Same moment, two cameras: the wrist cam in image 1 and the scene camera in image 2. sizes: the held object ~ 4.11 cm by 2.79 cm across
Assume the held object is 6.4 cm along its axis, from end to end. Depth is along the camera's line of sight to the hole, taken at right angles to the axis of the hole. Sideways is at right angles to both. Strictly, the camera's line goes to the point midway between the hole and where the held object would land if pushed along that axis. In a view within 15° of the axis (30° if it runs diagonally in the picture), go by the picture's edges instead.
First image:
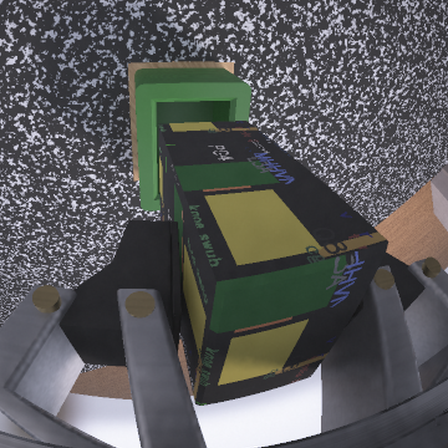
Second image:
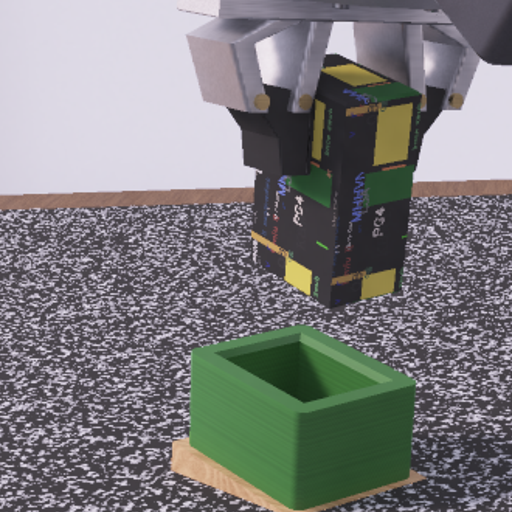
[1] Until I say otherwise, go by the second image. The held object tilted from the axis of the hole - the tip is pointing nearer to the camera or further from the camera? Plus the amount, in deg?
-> 4° further
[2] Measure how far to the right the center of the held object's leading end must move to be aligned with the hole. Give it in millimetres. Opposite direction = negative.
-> -5.6
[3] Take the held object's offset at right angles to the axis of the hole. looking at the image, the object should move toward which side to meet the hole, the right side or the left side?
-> the left side
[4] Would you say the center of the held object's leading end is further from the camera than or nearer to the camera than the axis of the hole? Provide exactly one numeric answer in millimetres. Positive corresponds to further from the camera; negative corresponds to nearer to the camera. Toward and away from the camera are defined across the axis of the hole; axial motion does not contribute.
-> -1.7
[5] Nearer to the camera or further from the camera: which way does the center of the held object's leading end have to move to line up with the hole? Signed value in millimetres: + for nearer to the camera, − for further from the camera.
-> -1.7
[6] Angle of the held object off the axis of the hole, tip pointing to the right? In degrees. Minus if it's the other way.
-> -2
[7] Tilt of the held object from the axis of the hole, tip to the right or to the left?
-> left
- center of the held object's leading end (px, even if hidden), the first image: (201, 180)
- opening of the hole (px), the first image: (193, 151)
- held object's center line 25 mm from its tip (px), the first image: (222, 224)
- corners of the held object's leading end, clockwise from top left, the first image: (161, 126), (242, 122), (232, 224), (163, 231)
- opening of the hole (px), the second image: (302, 366)
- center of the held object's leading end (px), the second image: (324, 276)
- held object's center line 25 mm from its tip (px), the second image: (331, 201)
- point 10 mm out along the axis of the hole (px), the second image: (303, 336)
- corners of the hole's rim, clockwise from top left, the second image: (222, 353), (299, 335), (384, 379), (305, 399)
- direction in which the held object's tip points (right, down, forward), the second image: [-0.09, 0.88, 0.46]
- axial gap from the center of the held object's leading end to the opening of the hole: 31.0 mm
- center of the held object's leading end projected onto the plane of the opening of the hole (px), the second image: (320, 369)
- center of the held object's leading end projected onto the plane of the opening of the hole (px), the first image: (185, 142)
